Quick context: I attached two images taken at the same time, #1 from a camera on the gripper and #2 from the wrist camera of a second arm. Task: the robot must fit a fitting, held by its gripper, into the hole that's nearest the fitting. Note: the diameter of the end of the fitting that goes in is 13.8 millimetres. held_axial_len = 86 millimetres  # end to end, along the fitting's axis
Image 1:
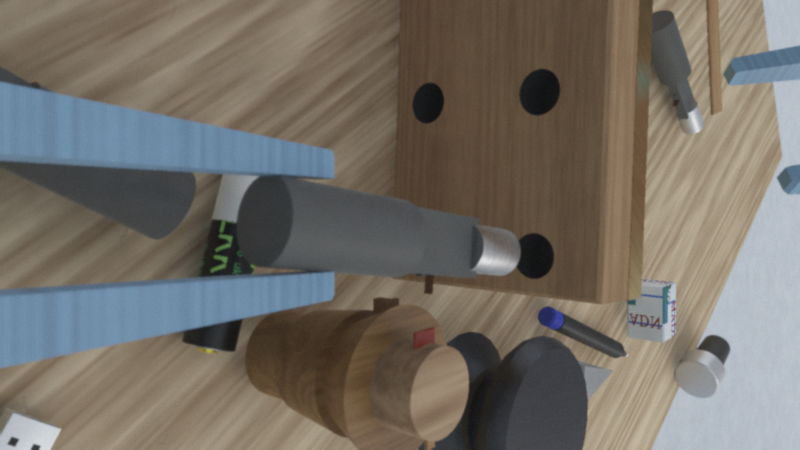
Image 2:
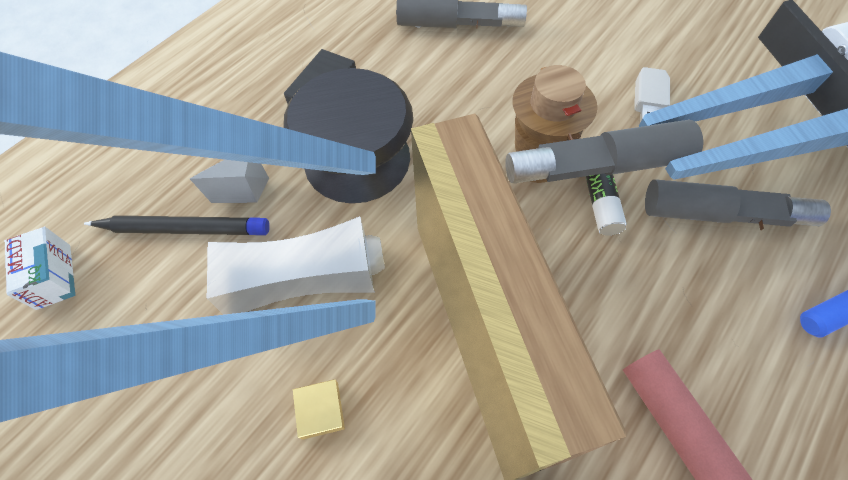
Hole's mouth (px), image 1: (533, 256)
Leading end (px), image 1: (501, 252)
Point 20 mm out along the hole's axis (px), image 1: (496, 258)
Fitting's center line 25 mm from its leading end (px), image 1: (448, 245)
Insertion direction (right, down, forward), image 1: [0.66, 0.00, 0.75]
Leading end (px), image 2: (509, 168)
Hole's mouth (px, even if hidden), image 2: (483, 168)
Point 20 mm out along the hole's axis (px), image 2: (526, 157)
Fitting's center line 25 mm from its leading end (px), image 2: (563, 160)
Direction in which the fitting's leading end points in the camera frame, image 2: [-0.98, 0.16, -0.10]
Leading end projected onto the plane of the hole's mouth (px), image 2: (484, 175)
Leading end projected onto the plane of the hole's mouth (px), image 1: (523, 251)

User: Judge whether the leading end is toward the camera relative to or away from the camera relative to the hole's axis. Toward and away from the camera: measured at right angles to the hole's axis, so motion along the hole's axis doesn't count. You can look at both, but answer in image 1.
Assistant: Away

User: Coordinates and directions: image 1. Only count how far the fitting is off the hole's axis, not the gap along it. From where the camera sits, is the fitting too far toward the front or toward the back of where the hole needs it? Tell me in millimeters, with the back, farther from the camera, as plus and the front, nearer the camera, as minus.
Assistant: +3.4 mm

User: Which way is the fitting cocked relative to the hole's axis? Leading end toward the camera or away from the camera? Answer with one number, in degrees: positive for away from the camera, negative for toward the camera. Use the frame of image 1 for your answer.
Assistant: -1
